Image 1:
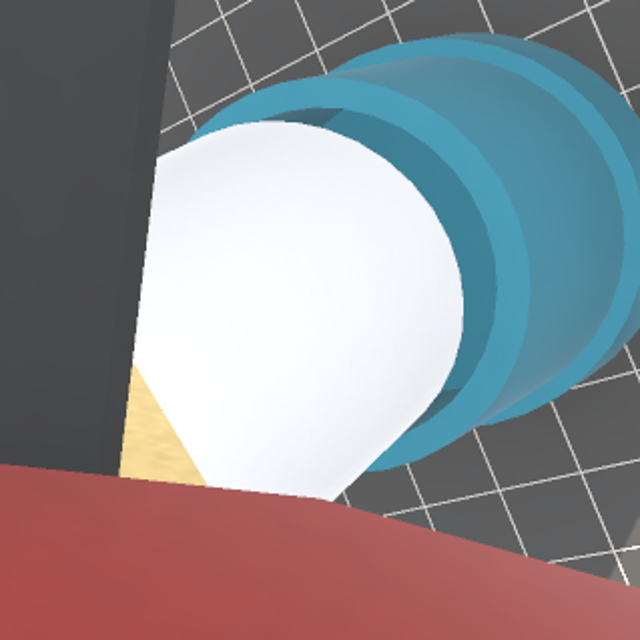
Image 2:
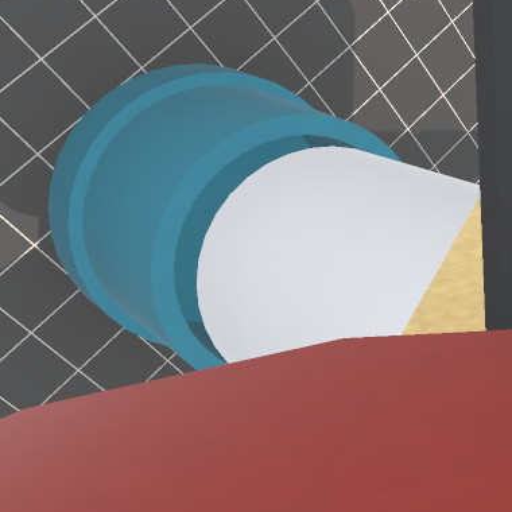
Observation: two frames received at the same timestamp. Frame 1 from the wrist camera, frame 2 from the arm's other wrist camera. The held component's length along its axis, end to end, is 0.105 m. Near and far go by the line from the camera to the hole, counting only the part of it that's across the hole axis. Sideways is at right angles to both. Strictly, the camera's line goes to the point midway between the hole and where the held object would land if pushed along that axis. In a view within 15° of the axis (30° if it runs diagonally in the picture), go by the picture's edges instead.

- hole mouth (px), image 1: (317, 280)
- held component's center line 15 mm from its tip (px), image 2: (375, 297)
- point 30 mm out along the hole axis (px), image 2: (410, 318)
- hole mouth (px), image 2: (300, 257)
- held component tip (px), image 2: (329, 273)
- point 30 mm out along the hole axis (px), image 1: (164, 340)
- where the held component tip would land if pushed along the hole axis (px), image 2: (300, 257)
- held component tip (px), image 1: (277, 296)
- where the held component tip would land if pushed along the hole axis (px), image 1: (317, 280)

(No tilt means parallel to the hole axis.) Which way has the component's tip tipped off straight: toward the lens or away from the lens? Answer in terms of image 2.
Away from the lens, by 7°.
